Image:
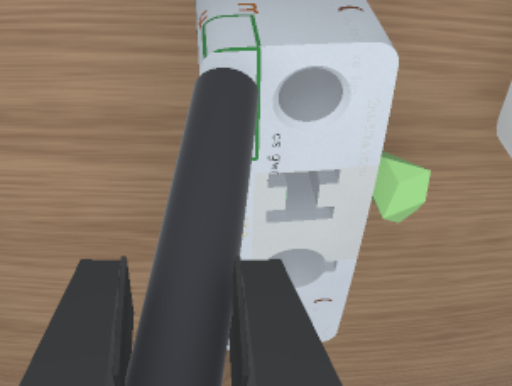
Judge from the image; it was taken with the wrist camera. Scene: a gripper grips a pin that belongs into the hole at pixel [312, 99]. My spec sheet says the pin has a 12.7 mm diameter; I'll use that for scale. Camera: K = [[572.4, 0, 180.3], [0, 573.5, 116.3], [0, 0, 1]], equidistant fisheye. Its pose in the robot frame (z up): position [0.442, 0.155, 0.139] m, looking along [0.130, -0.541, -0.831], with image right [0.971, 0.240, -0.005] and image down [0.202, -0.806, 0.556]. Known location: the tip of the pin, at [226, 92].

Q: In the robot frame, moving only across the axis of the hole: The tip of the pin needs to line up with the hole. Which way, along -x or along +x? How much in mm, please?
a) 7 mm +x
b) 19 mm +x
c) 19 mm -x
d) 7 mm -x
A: b
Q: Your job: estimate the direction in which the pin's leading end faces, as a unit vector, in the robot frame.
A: [0.11, 0.23, -0.97]
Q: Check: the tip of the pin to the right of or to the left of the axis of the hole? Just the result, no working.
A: left
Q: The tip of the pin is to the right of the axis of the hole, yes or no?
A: no
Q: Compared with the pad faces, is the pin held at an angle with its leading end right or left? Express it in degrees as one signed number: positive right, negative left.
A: +10
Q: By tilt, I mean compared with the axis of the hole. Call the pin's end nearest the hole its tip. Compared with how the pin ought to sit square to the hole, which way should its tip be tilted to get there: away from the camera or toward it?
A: Away from the camera
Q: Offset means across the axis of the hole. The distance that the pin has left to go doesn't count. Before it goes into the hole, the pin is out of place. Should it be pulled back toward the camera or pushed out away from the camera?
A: Pushed out
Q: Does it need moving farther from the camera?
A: Yes.
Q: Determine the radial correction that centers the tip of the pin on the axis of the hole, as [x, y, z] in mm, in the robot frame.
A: [18.9, 0.0, -0.4]
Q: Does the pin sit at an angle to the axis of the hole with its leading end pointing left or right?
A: right
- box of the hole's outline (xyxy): [279, 72, 344, 125]
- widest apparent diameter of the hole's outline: 66 px
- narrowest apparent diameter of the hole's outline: 52 px
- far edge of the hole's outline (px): [316, 124]
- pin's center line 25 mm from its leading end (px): [208, 196]
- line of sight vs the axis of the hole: 38°
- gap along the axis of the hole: 4 mm
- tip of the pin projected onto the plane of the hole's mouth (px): [224, 81]
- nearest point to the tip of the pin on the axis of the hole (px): [315, 111]
